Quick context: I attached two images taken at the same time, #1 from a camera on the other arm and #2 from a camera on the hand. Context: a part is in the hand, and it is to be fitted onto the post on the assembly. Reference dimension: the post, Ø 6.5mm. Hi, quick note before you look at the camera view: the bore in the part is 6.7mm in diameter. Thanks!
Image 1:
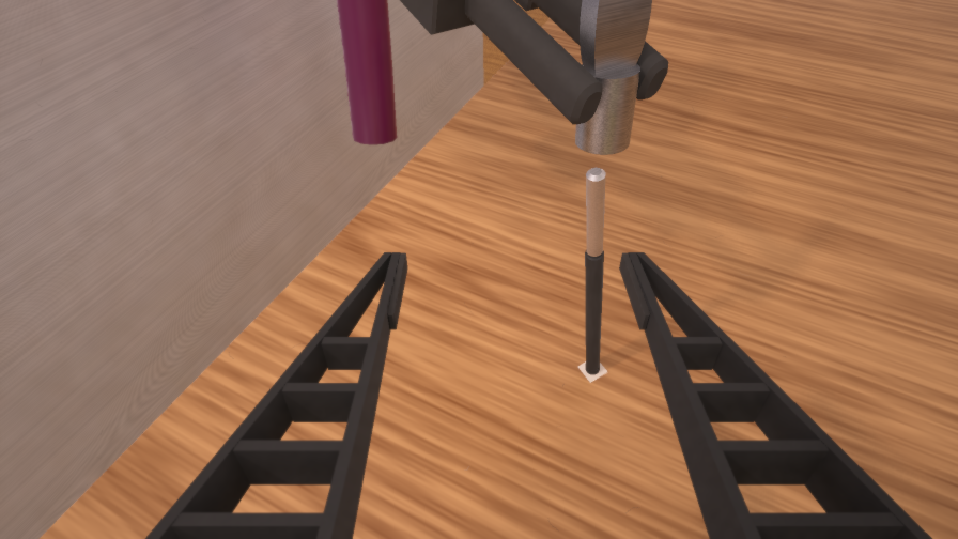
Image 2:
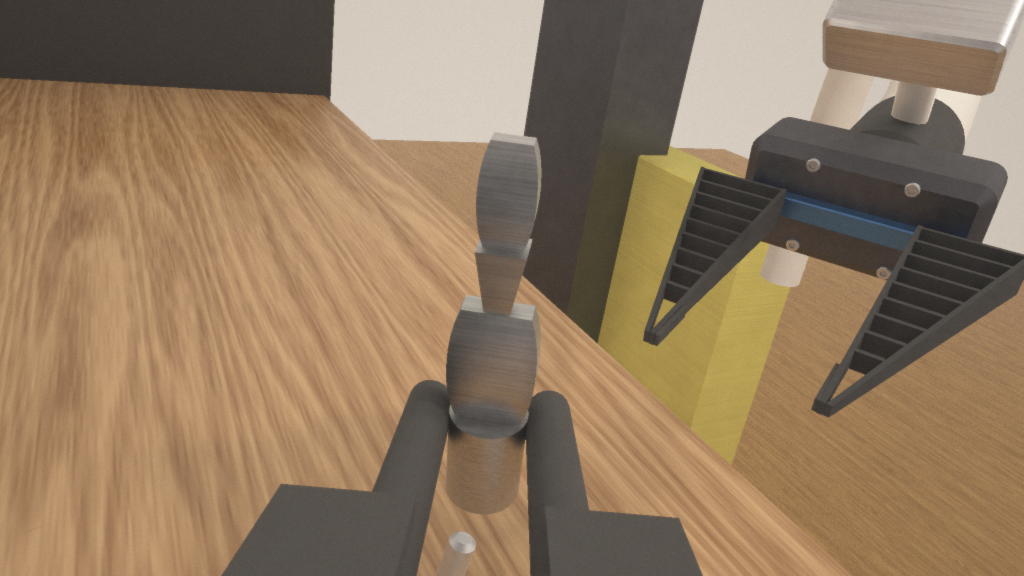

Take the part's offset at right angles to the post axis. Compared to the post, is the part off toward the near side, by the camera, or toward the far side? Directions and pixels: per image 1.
Toward the near side, 1.8 mm.
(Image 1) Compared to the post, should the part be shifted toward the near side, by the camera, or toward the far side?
Toward the far side, 1.8 mm.
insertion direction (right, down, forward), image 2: [-0.31, 0.86, 0.41]
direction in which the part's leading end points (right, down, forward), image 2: [-0.08, 0.84, 0.53]
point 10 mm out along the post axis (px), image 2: (476, 506)
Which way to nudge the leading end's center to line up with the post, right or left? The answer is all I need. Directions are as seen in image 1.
left
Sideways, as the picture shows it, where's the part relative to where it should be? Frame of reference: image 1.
Too far right
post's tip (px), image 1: (595, 171)
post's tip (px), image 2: (464, 538)
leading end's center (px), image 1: (602, 142)
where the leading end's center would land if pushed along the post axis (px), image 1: (601, 175)
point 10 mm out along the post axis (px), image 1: (596, 148)
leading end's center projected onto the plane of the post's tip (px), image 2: (465, 530)
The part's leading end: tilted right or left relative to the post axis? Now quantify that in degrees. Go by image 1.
left, 4 deg
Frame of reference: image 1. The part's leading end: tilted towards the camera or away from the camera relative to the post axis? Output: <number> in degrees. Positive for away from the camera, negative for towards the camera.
-14
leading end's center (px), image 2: (482, 486)
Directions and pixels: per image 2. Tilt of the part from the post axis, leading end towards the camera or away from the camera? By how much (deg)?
away, 10 deg
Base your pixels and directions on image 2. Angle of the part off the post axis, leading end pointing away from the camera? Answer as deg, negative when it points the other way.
10
